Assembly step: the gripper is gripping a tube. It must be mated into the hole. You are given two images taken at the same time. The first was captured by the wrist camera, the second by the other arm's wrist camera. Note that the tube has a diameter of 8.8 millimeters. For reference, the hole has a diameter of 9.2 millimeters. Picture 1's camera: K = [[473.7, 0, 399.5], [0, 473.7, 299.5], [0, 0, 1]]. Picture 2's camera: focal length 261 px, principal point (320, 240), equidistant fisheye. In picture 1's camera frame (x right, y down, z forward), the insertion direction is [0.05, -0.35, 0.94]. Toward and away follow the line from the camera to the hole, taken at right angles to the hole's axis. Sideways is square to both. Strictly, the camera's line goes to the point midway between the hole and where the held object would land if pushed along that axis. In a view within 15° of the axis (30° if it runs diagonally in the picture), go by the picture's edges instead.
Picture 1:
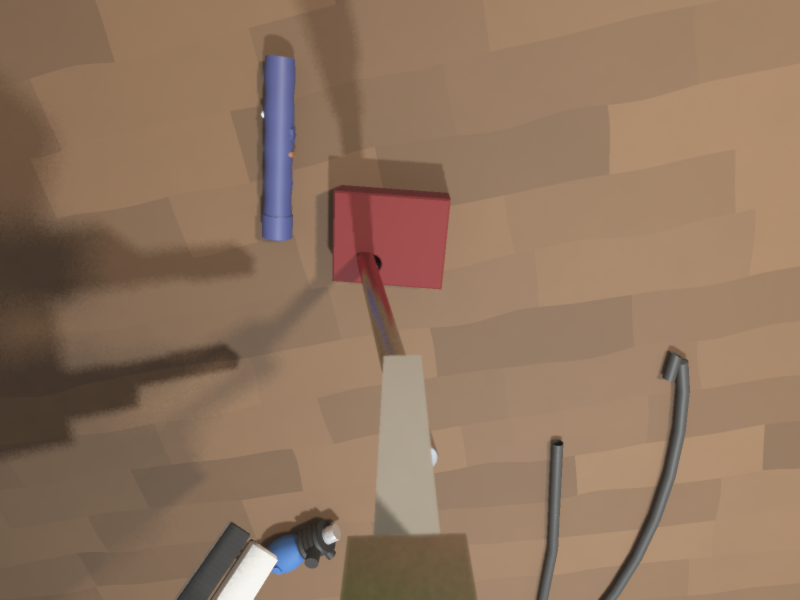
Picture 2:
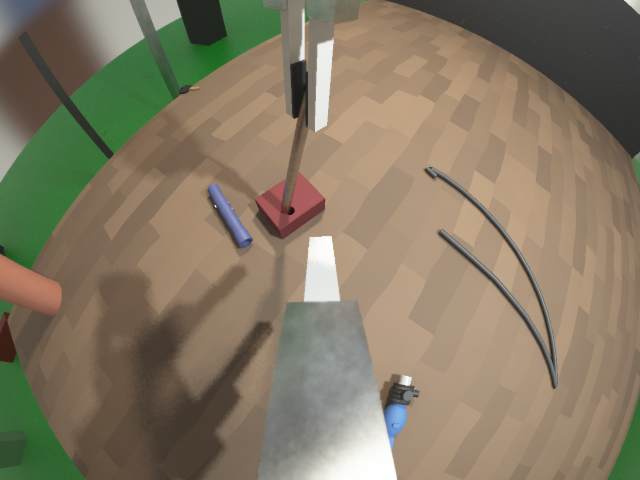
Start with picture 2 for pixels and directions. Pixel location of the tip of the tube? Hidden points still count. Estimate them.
(285, 208)
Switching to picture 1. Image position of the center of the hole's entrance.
(372, 263)
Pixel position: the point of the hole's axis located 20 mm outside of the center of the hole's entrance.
(367, 275)
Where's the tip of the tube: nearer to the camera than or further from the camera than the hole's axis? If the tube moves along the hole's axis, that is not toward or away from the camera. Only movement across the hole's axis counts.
nearer
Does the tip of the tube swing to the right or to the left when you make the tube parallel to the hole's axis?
right
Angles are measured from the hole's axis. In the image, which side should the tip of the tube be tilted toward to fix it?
Right
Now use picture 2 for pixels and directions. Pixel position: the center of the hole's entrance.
(289, 210)
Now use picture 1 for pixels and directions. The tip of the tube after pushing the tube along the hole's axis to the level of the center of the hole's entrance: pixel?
(366, 258)
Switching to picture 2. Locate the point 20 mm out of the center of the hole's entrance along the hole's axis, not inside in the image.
(287, 199)
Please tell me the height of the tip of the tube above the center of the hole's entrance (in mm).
3.7 mm
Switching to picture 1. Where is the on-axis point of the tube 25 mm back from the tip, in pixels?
(371, 280)
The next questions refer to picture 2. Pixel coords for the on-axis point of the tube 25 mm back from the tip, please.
(288, 192)
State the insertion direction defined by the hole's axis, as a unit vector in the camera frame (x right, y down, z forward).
[0.00, 0.39, 0.92]
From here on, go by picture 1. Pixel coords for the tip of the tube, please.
(365, 260)
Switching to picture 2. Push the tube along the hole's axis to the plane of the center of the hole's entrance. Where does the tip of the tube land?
(285, 210)
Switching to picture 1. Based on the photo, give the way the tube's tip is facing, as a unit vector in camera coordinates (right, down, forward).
[-0.16, -0.43, 0.89]
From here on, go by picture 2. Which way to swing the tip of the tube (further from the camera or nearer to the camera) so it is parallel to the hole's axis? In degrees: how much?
further, 1°
